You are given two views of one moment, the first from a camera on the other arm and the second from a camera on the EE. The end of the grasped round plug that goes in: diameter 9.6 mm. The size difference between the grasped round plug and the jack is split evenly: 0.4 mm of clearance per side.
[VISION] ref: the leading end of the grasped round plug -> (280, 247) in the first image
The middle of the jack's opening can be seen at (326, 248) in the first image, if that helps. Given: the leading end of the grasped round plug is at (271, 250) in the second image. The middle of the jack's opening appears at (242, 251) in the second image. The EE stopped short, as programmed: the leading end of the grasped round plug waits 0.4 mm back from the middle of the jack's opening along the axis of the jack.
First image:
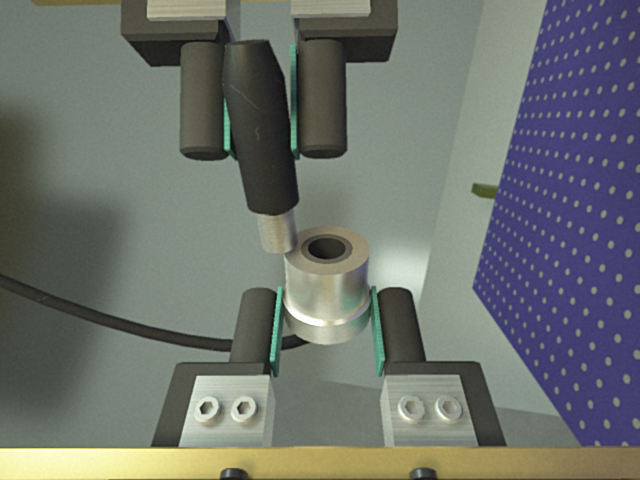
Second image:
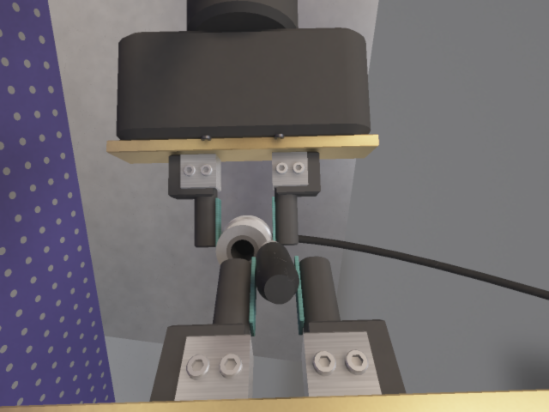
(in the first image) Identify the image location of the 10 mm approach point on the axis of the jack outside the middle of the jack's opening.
(326, 216)

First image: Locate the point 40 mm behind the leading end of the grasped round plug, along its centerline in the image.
(255, 92)

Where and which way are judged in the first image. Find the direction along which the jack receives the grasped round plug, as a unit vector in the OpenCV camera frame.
[0.01, 0.84, 0.55]

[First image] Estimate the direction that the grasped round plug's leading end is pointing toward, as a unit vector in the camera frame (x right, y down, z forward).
[0.07, 0.83, 0.55]

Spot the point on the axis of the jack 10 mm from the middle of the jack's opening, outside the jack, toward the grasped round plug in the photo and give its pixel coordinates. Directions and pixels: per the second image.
(240, 256)

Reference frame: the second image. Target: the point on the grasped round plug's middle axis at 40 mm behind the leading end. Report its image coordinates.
(277, 279)

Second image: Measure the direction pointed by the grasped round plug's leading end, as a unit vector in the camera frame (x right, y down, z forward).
[-0.07, -0.07, 0.99]

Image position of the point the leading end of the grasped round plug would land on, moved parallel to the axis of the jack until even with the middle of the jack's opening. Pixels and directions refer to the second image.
(271, 250)

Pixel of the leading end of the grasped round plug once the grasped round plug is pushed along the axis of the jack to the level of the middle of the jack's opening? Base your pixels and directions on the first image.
(281, 248)

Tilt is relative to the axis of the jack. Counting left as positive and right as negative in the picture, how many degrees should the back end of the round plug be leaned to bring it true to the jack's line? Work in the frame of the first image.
-4°

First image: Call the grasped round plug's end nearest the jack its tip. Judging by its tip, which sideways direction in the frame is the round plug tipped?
Right

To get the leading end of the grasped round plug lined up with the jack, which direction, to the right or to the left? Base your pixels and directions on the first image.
Right
